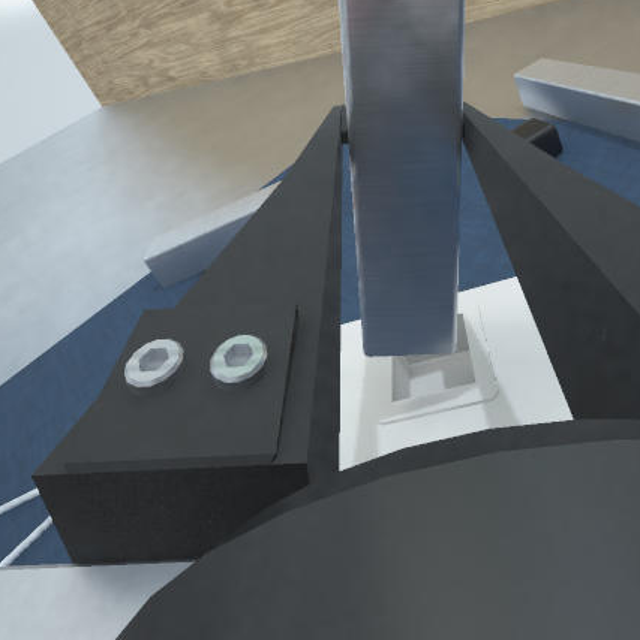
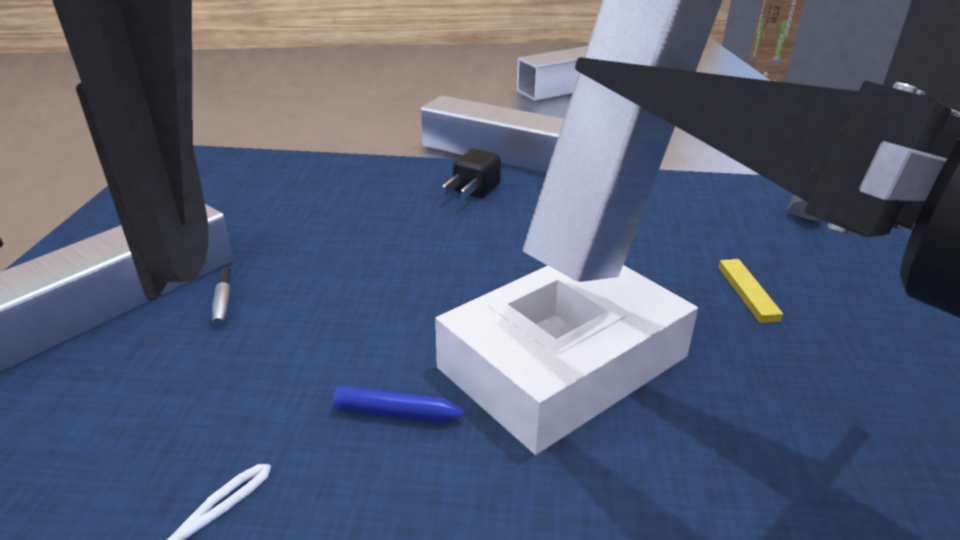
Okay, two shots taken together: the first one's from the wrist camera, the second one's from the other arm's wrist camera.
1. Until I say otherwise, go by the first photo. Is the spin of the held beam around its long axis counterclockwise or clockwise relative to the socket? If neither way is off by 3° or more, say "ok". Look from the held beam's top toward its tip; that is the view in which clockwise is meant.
Counterclockwise
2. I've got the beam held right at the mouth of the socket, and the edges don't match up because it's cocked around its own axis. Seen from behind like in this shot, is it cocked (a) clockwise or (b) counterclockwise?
b
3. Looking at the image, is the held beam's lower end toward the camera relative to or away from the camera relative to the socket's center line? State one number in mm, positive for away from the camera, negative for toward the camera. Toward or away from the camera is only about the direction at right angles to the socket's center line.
-5.1
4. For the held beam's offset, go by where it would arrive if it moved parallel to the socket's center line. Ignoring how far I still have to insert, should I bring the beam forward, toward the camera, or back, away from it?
I should bring it back.
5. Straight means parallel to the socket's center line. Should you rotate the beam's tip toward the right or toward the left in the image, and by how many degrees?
Toward the right, 19.0°
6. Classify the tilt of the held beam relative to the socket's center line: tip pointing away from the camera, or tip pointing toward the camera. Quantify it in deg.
Away, 6.2°
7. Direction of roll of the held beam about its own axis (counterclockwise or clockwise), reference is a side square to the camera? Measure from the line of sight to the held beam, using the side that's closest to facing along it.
Counterclockwise
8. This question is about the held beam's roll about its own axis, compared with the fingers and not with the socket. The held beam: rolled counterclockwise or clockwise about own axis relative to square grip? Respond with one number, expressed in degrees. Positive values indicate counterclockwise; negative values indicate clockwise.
-0.4
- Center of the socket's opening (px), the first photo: [429, 354]
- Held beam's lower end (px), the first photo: [405, 318]
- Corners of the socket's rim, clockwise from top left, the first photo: [391, 331], [462, 312], [475, 382], [392, 402]
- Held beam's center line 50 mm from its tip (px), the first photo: [402, 194]
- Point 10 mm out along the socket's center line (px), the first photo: [420, 335]
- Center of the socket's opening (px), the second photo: [557, 307]
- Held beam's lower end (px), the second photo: [570, 263]
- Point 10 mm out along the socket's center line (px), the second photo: [558, 288]
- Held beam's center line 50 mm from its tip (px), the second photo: [612, 142]
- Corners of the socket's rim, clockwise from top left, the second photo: [506, 303], [557, 279], [608, 311], [556, 339]
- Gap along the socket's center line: 25.0 mm
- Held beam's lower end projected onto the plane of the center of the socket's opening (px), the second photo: [566, 313]
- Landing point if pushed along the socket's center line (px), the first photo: [430, 367]
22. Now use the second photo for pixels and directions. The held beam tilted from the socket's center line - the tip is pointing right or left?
Left
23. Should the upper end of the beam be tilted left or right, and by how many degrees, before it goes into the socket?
Left, 13.0 degrees
